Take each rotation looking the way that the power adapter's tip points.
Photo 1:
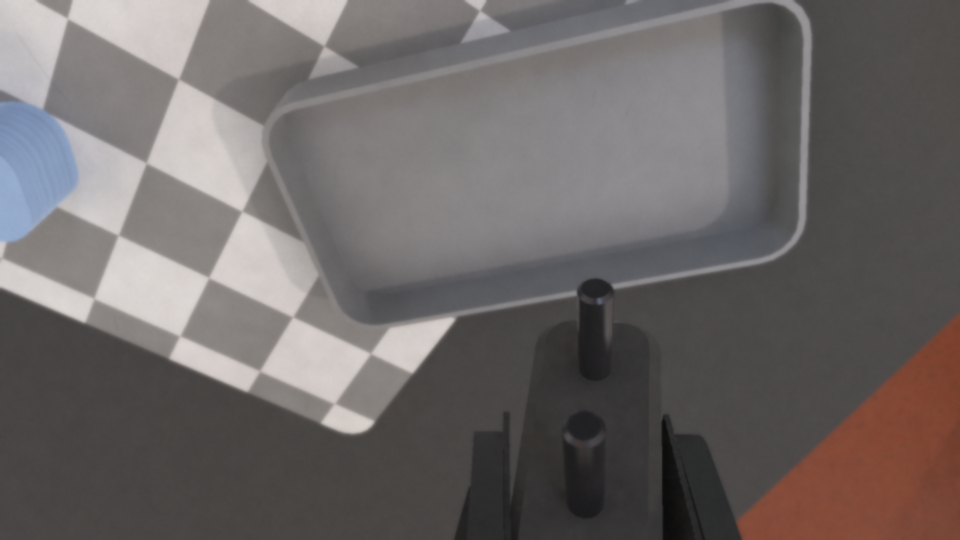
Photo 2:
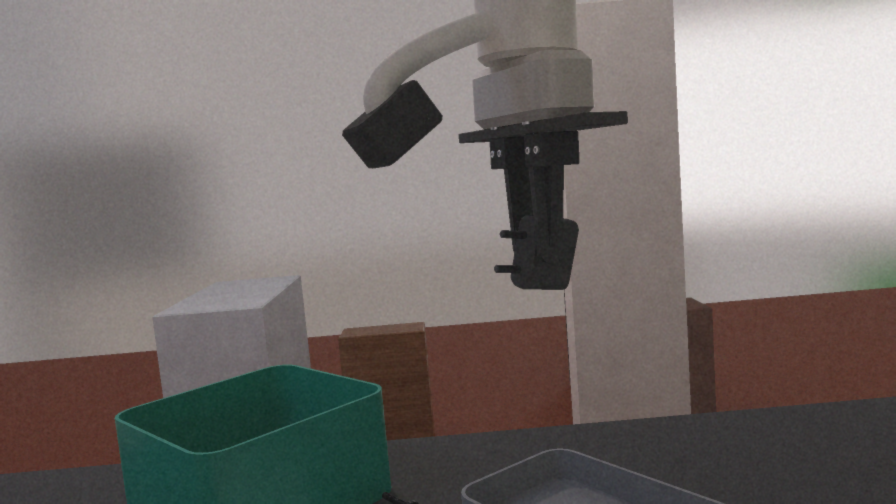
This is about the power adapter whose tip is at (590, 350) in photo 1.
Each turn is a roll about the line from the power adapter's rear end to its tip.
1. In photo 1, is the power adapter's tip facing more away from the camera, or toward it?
toward

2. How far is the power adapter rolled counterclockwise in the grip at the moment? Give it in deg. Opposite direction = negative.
9

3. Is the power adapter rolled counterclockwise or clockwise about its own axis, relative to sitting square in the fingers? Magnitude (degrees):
counterclockwise, 9°
